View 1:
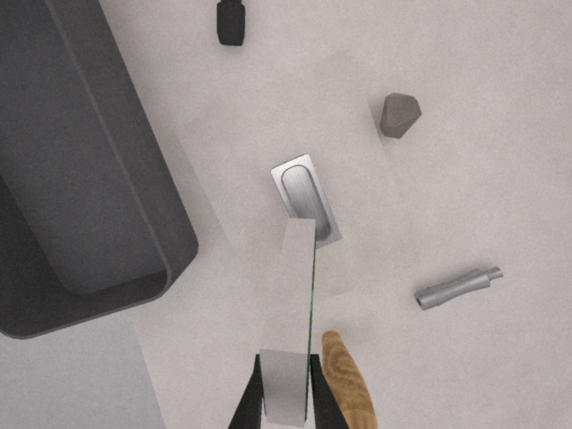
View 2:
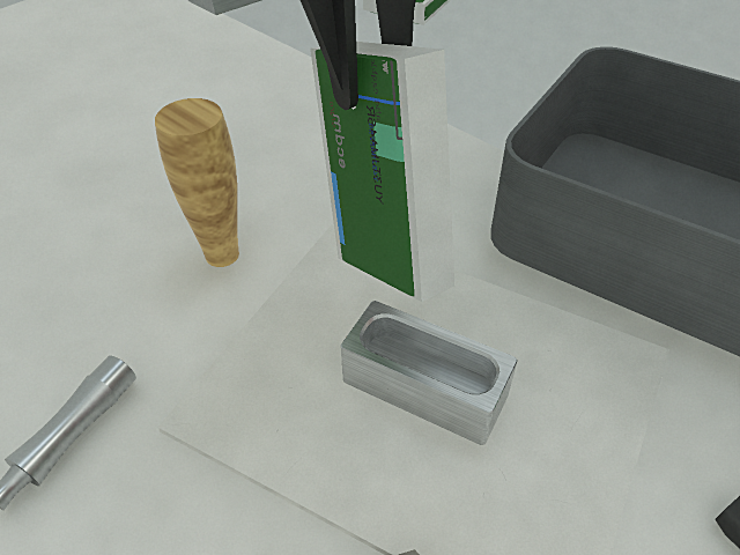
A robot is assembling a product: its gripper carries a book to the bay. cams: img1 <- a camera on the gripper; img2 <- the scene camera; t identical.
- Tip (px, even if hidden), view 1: (301, 254)
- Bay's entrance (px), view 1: (307, 205)
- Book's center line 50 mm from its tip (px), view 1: (294, 313)
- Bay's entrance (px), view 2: (428, 352)
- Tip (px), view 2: (392, 271)
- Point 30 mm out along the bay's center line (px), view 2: (432, 305)
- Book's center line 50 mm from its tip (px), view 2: (381, 157)
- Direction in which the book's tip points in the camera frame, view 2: [0.10, 0.88, 0.46]
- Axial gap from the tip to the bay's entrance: 21.0 mm
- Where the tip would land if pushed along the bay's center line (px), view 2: (391, 303)
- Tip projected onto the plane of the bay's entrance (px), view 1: (299, 244)
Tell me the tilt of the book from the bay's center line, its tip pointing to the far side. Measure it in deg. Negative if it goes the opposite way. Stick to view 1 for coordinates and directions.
-16
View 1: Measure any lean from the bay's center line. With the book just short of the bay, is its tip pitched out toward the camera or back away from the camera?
Out toward the camera
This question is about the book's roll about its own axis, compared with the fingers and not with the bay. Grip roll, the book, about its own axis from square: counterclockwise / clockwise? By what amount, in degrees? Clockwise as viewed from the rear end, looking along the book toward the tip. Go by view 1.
Counterclockwise, 1 deg
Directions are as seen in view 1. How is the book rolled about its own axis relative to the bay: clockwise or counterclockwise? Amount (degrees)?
Clockwise, 23 deg
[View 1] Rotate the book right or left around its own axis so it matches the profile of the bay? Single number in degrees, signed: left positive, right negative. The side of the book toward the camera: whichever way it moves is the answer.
23
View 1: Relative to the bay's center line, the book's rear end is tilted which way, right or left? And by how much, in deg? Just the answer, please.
Left, 13 deg
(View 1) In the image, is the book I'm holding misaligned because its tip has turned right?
Yes
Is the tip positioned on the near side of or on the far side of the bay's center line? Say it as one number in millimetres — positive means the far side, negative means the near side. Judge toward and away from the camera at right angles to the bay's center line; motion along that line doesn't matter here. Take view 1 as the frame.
27.7
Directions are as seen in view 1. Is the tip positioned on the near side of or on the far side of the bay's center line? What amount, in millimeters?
Far side, 27.7 mm
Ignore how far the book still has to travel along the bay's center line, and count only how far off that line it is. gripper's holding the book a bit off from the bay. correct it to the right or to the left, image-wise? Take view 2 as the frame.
to the right
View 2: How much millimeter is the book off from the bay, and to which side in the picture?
17.0 mm to the left
